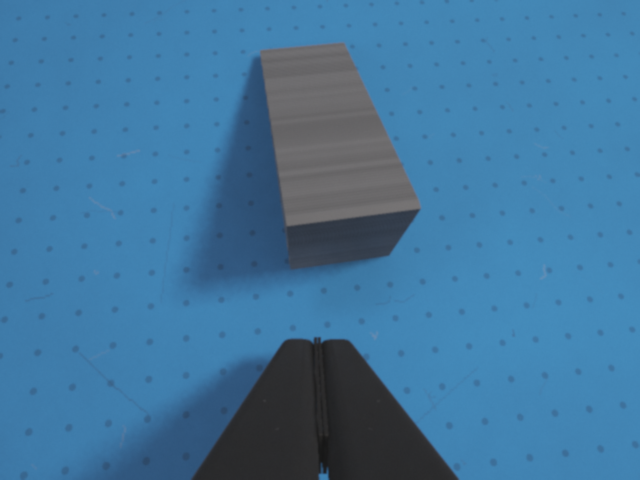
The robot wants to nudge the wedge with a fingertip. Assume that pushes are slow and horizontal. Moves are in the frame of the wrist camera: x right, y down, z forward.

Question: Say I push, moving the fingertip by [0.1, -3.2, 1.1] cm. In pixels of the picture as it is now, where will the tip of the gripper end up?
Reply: [320, 224]

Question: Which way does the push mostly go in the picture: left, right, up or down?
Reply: up

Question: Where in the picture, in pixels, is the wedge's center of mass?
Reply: [327, 158]

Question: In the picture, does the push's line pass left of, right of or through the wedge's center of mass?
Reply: Through it

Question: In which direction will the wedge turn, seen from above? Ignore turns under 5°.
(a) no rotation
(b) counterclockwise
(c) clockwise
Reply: a

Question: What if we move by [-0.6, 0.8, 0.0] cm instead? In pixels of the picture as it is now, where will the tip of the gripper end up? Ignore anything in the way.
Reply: [292, 382]
